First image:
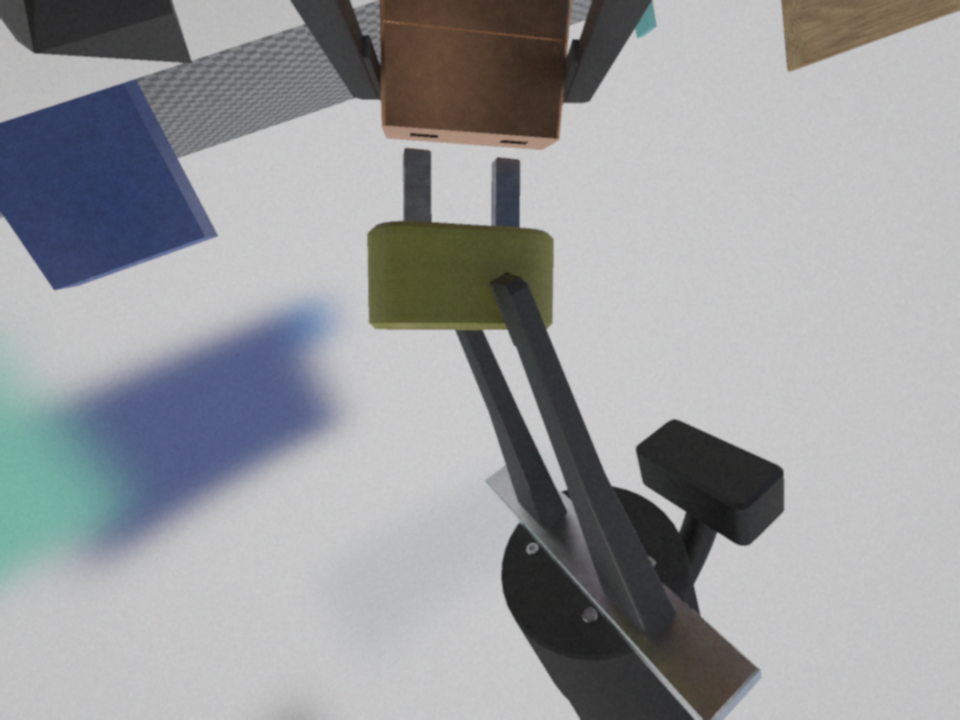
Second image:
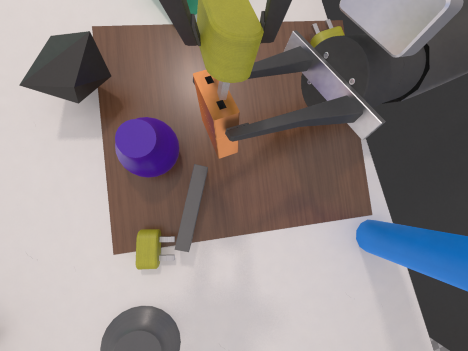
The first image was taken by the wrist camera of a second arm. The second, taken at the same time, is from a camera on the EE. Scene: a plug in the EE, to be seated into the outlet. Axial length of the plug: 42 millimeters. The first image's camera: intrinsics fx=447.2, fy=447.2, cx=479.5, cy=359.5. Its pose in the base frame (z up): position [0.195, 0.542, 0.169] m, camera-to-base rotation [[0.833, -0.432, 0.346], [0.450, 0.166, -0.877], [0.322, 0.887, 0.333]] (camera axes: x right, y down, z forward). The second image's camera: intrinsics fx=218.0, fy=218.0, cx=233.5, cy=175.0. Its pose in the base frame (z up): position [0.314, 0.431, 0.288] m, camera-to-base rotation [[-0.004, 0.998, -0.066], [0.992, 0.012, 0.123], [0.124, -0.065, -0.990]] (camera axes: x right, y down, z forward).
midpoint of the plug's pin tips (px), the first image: [462, 155]
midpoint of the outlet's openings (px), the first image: [469, 139]
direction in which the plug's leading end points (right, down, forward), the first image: [0.00, -1.00, -0.08]
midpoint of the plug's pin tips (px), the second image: [217, 83]
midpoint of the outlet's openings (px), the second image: [215, 91]
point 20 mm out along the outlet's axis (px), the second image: [212, 63]
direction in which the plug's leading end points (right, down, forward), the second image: [-0.21, 0.46, 0.86]
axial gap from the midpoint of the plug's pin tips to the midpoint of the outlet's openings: 4.2 mm
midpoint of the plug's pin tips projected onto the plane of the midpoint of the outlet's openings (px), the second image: [217, 88]
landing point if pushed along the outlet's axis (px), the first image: [463, 136]
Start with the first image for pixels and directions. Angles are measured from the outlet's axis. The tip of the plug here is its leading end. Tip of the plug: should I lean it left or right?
Right.
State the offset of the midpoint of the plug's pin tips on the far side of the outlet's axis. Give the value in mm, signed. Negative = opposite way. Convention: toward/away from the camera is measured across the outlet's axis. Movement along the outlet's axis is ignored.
-2.6
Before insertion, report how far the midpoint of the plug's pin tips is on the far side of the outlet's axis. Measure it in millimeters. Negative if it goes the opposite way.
-2.6
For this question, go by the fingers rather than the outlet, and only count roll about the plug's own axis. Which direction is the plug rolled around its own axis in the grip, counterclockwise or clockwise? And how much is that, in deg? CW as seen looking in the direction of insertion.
counterclockwise, 13.7 degrees
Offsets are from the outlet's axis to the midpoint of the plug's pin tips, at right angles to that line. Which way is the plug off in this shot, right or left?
It's off to the left.
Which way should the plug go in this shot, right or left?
It should go right.
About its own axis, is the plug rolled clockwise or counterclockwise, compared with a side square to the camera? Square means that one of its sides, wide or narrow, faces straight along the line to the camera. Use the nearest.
clockwise
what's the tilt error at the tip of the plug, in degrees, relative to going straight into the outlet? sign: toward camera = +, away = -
-12.4°
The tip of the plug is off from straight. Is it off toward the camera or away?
away
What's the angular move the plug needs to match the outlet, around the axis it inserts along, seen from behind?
7.4 degrees counterclockwise
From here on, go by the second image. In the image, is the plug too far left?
No
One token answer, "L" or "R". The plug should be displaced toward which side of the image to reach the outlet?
L
